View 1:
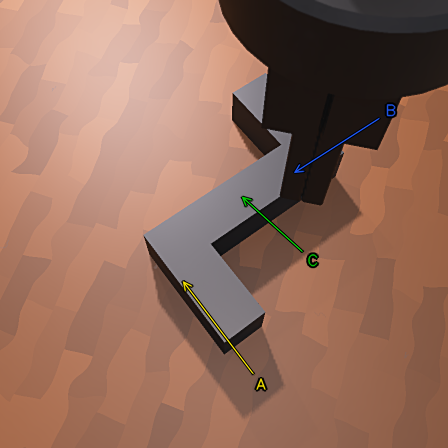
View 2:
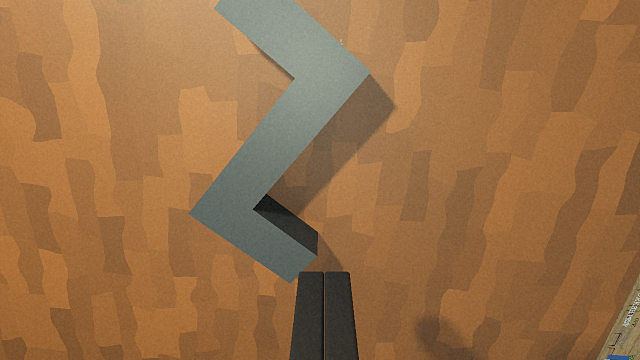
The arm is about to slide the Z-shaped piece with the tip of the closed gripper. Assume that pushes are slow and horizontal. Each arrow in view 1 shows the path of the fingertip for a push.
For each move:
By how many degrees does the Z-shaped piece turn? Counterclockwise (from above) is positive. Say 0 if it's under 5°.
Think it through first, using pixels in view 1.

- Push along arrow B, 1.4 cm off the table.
Center of mass: [246, 203]
Path: [379, 118] to [295, 172]
Looking along the push, its line passes 0.1 cm right of the center of mass.
That leaves almost no lever to turn it.
Answer: 0
